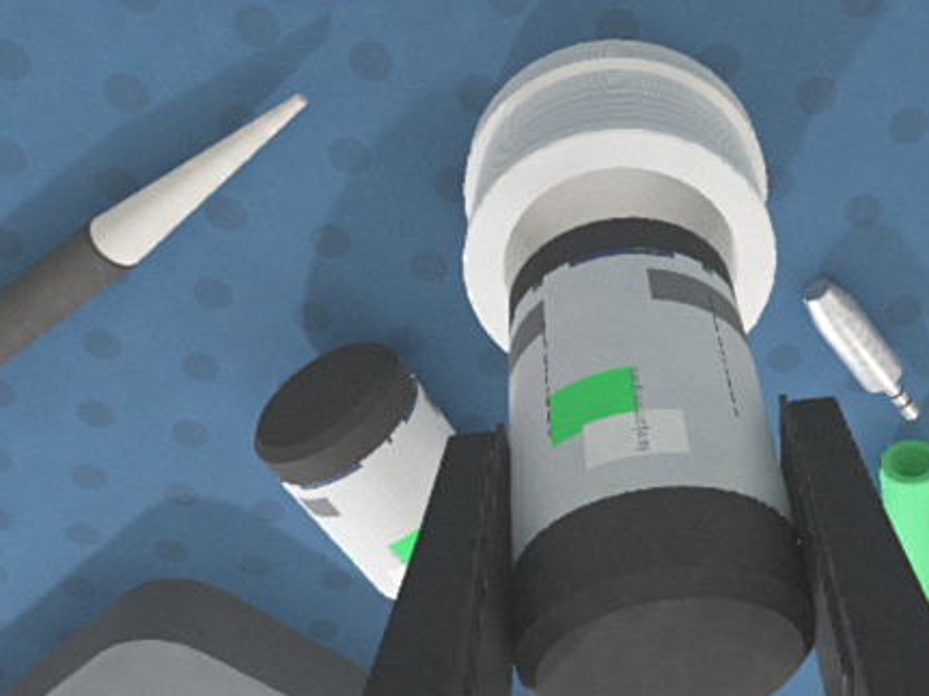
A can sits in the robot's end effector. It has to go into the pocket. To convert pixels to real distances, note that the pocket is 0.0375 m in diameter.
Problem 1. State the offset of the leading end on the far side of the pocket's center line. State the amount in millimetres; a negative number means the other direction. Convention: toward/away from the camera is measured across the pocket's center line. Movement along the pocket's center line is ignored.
-8.9

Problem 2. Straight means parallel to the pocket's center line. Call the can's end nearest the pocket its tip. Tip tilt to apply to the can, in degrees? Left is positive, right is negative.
-3°

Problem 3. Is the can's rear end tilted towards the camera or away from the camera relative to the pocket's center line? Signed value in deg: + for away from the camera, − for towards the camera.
+9

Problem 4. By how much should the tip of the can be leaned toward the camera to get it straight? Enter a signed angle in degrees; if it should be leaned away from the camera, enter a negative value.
-9°
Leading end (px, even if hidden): [620, 294]
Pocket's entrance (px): [621, 271]
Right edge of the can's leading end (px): [715, 285]
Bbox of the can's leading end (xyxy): [523, 219, 715, 360]
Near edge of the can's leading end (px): [616, 219]
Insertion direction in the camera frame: [-0.06, -0.55, 0.83]
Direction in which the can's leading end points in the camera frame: [-0.12, -0.66, 0.74]
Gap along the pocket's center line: 19.2 mm
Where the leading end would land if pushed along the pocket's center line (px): [616, 223]
